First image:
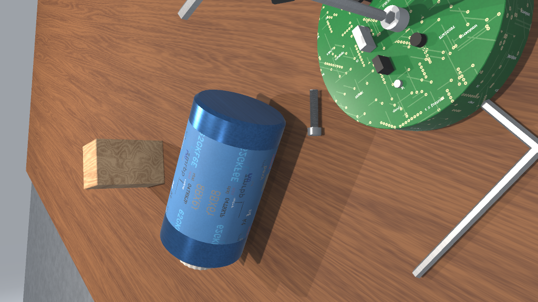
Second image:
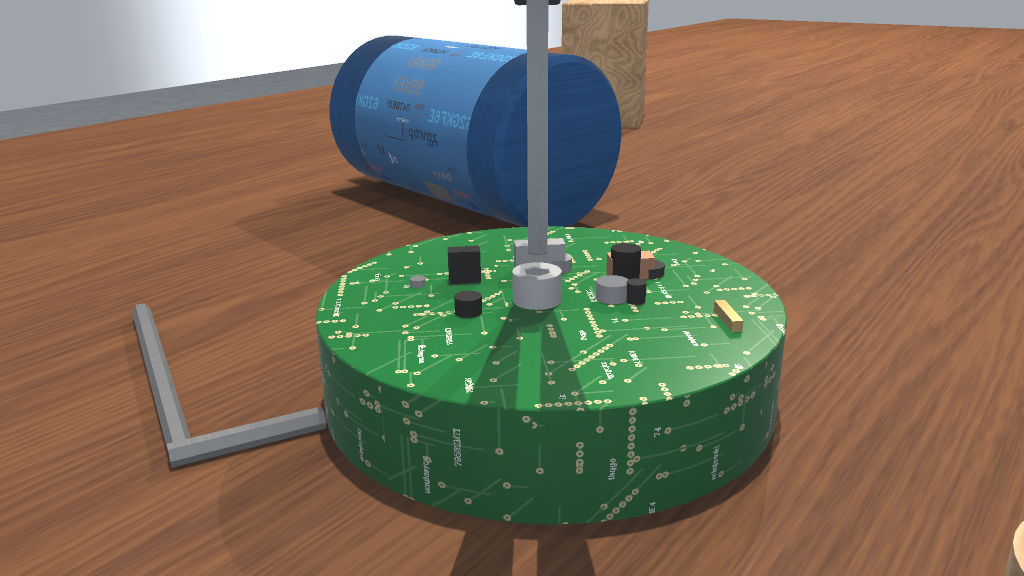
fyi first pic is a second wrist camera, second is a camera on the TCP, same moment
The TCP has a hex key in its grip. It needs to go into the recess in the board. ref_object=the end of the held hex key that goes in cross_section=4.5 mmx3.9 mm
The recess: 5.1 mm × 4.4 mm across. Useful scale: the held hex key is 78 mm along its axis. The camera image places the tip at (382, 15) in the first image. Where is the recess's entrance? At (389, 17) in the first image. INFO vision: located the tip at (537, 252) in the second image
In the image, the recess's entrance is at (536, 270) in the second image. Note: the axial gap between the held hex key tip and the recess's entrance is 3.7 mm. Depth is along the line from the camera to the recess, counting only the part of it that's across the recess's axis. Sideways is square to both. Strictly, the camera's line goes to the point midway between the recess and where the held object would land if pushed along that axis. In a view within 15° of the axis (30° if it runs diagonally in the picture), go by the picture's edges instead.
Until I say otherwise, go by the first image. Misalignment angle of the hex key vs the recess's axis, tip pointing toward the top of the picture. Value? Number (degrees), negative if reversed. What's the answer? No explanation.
0
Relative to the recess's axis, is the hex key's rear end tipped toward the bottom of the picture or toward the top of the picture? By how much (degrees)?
0 degrees
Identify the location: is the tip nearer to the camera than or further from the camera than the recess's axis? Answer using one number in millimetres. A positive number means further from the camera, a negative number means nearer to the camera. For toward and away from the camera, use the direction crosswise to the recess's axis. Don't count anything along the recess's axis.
1
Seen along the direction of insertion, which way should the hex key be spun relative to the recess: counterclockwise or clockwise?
It should be spun counterclockwise.
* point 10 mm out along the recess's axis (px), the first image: (373, 12)
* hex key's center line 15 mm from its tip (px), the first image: (357, 8)
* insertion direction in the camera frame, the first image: [0.80, 0.02, 0.61]
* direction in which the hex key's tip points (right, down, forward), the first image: [0.80, 0.02, 0.61]
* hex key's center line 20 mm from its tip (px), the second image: (537, 152)
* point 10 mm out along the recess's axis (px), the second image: (536, 222)
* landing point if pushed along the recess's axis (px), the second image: (537, 269)
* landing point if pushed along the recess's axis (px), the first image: (388, 17)
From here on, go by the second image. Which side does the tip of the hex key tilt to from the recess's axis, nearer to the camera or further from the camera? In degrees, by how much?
0 degrees
